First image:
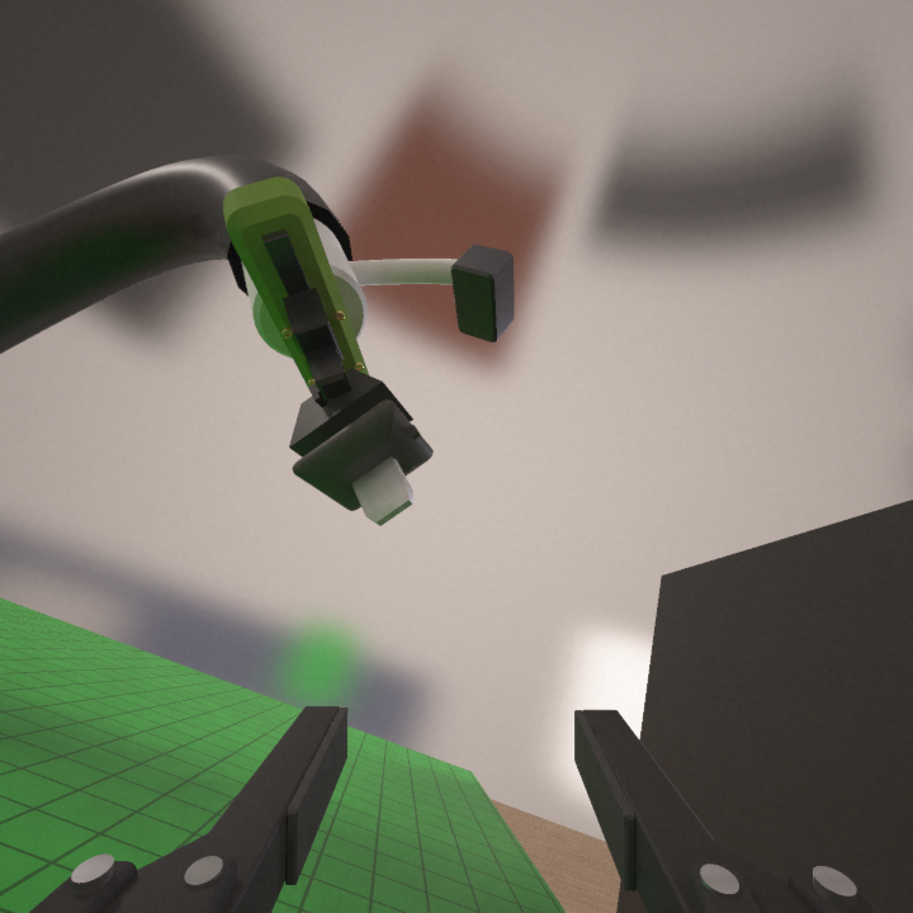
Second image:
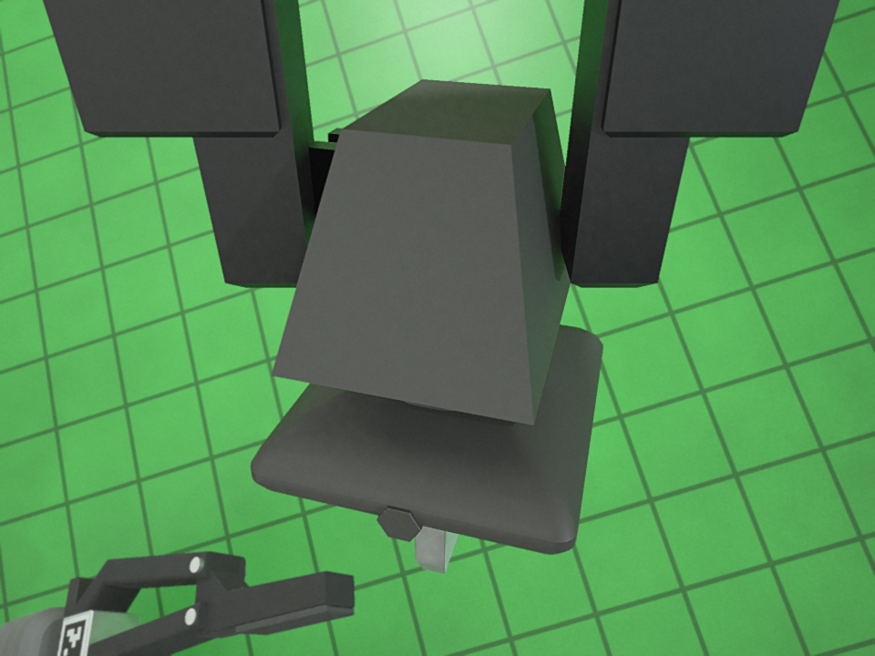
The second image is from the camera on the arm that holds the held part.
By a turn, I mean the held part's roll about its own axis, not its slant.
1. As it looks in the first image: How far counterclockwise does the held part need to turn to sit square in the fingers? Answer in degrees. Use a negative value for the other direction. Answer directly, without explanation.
-16
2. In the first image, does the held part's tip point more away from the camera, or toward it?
toward
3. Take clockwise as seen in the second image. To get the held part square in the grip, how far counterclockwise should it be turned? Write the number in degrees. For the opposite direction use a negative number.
+16
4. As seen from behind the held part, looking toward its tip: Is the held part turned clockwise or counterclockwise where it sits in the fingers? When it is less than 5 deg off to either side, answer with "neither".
clockwise
